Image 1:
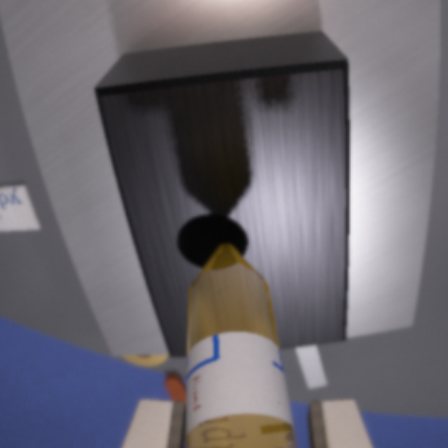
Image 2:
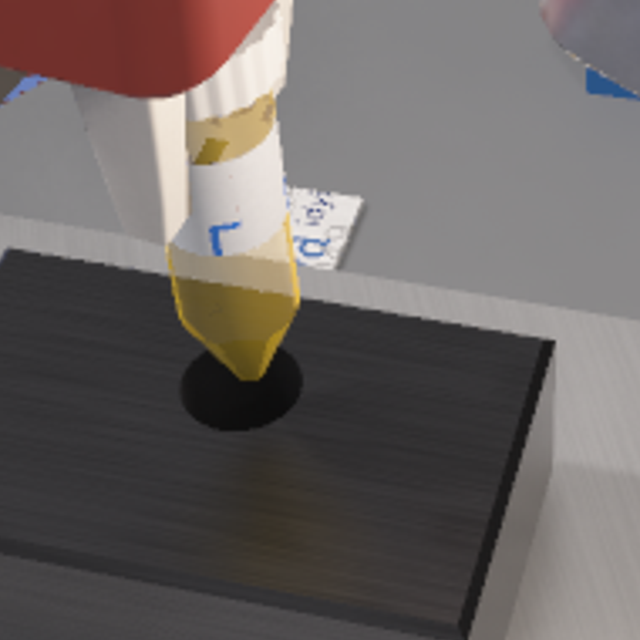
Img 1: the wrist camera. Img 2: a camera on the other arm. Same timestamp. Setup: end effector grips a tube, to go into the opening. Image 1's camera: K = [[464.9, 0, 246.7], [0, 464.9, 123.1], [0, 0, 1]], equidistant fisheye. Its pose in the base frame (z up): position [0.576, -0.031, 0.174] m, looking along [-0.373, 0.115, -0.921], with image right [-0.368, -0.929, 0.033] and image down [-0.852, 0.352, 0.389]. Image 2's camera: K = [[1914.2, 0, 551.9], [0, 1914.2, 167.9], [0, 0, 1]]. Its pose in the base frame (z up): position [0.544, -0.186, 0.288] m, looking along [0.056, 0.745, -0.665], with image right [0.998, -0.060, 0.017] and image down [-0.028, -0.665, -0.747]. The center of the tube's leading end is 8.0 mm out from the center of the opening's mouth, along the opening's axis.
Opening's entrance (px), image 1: [212, 243]
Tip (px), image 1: [226, 251]
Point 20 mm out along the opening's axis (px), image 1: [209, 300]
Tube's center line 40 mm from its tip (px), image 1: [237, 402]
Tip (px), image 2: [250, 369]
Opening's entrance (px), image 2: [241, 384]
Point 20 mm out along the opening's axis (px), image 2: [227, 285]
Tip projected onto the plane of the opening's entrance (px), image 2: [255, 408]
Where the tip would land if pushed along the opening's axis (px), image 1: [226, 230]
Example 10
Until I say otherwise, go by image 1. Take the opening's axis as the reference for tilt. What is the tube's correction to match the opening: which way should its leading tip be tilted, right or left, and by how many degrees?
Right, 3 degrees
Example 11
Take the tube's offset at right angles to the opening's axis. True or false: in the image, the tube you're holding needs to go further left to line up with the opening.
True
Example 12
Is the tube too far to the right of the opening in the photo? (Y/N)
Y
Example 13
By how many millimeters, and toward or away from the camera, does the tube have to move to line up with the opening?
3.9 mm away from the camera.
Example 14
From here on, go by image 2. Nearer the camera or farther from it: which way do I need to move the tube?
Farther from it.
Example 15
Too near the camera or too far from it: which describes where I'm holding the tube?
Too near the camera.
